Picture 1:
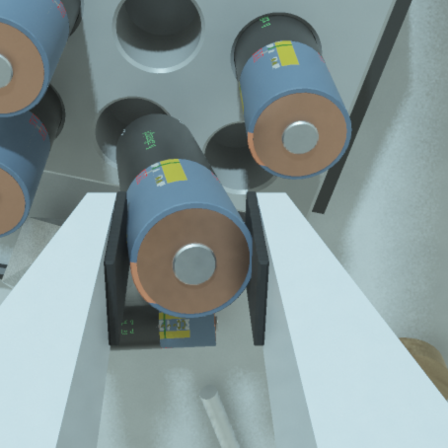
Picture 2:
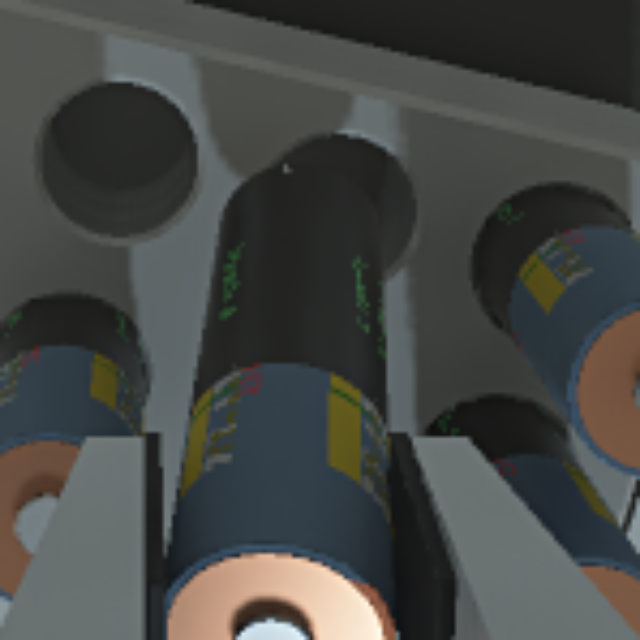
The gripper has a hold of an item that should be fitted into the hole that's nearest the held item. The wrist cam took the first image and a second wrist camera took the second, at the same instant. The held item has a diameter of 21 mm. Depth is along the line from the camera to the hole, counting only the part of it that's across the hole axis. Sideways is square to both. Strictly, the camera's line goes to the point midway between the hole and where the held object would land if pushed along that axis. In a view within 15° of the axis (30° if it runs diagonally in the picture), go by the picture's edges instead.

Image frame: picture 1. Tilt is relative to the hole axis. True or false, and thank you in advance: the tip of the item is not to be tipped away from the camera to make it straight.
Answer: True
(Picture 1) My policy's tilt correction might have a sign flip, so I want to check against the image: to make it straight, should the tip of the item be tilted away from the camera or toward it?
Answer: The tip should be tilted toward the camera.
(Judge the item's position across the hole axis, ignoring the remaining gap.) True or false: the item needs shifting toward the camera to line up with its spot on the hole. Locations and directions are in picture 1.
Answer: False
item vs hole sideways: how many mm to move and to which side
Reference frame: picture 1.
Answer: 6 mm, left
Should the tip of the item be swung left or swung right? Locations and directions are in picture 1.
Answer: It should be swung right.
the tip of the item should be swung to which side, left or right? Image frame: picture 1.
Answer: right
